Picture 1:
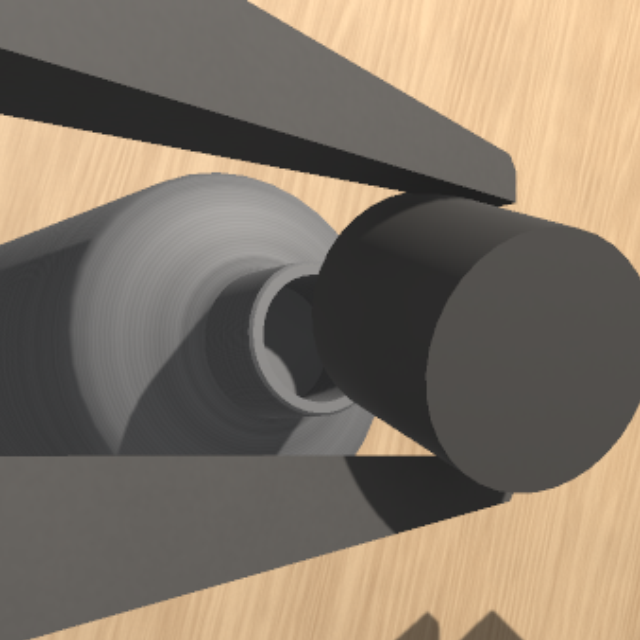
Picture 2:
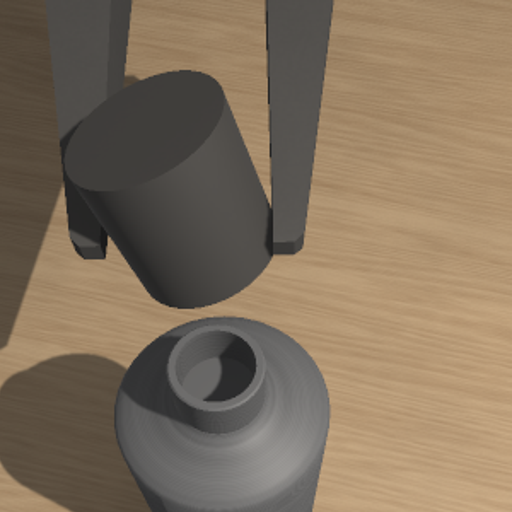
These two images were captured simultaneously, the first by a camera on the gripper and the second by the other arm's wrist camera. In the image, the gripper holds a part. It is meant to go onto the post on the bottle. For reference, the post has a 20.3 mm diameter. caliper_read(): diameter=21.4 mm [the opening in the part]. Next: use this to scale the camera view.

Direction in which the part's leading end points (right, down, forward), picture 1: [-0.56, -0.31, 0.77]
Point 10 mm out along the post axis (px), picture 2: [212, 340]
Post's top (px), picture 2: [215, 365]
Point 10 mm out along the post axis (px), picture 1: [364, 332]
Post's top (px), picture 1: [319, 338]
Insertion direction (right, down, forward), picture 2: [0.02, 0.41, 0.91]
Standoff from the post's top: 0.029 m
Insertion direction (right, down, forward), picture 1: [-0.70, 0.00, 0.72]
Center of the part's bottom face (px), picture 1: [418, 307]

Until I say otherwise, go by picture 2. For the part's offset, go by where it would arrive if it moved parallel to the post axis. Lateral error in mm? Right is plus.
2 mm

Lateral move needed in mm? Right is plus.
-2 mm

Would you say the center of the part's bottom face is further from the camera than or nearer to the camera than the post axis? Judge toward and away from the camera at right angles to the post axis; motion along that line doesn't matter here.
Further

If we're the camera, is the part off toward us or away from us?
away from us
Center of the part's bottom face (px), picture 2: [209, 252]
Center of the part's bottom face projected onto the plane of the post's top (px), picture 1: [279, 328]
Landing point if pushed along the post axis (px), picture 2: [219, 339]

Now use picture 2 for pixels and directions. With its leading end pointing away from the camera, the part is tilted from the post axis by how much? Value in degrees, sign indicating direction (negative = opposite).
-11

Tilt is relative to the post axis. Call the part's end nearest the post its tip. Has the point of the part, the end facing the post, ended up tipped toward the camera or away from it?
Toward the camera
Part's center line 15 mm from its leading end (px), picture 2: [172, 183]
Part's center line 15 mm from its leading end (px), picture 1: [490, 339]

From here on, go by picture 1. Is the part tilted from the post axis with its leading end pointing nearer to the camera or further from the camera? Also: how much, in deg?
12° further
